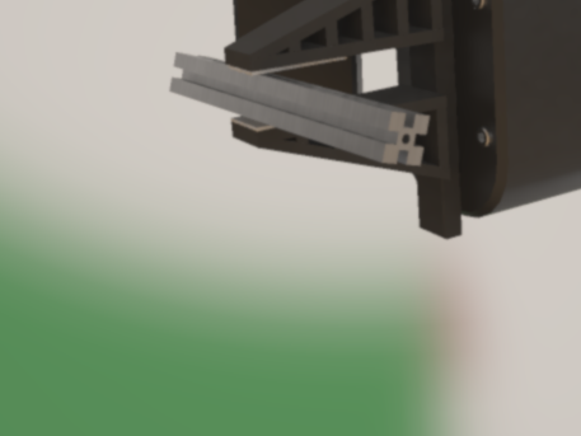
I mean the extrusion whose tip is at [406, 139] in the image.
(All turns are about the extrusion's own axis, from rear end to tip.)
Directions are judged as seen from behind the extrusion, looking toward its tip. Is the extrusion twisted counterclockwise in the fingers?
Yes
